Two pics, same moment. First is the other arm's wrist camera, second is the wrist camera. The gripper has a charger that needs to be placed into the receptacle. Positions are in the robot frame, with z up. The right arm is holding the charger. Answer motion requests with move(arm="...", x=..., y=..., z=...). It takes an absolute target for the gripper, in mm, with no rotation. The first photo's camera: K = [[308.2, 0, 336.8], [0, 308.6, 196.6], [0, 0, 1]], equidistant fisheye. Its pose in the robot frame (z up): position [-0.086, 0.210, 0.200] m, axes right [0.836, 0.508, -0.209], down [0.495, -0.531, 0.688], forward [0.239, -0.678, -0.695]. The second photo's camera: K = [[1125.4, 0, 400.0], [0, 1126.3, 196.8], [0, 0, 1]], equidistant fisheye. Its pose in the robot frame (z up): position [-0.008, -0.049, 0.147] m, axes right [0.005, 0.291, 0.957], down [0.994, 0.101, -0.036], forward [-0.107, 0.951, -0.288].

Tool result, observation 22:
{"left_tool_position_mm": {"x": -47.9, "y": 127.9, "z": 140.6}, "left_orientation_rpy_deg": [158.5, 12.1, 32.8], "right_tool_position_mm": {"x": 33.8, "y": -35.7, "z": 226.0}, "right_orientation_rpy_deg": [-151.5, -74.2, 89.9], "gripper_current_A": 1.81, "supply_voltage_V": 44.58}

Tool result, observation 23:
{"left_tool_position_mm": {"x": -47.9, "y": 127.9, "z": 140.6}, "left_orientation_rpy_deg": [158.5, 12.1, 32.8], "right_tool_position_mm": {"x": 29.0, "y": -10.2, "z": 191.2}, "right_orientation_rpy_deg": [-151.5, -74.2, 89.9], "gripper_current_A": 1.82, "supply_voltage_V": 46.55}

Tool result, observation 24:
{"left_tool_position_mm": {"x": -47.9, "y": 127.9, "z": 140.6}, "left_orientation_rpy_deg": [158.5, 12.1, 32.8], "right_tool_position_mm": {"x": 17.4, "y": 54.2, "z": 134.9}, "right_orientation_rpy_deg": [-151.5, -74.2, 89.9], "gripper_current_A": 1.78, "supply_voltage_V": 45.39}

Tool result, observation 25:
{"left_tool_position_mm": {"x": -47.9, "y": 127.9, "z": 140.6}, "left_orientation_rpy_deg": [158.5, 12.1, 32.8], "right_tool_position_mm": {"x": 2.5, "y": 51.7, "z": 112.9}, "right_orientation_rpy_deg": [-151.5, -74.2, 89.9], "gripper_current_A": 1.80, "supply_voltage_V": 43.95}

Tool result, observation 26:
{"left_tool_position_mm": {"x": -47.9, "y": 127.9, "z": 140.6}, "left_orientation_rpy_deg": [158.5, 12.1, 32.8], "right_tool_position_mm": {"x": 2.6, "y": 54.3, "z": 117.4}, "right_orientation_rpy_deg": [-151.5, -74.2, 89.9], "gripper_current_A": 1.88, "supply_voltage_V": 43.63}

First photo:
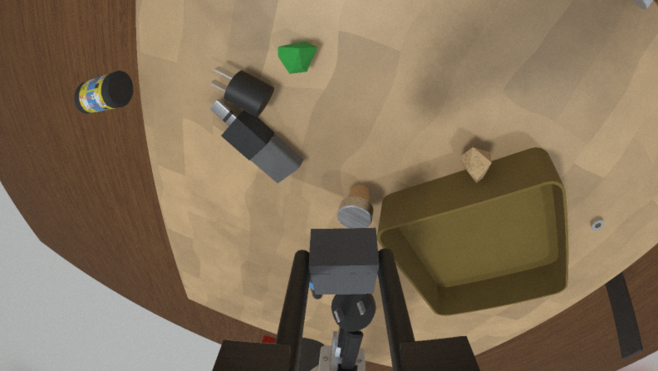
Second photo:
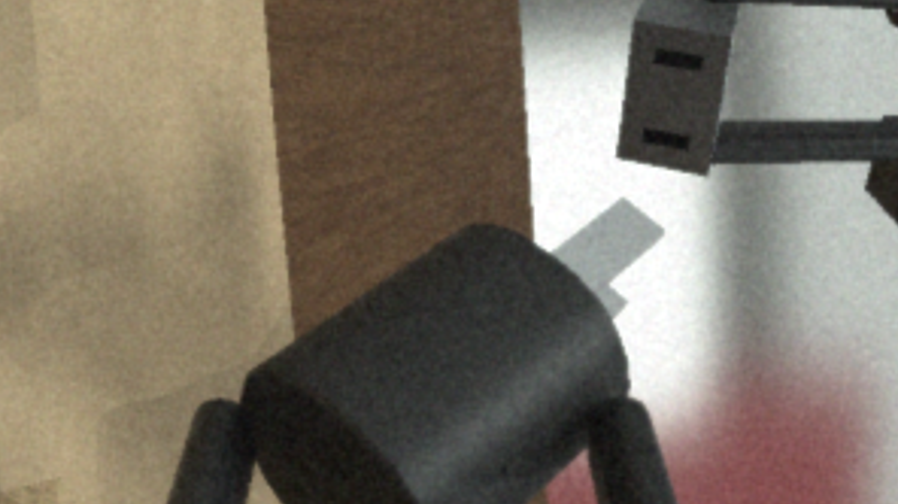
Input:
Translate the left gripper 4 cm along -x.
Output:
move(arm="left", x=-87.9, y=127.9, z=140.6)
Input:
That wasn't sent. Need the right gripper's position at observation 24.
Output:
{"x": 17.4, "y": 54.2, "z": 134.9}
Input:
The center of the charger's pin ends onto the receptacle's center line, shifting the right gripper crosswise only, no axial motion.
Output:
move(arm="right", x=0.9, y=53.2, z=117.5)
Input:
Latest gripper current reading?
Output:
1.88 A
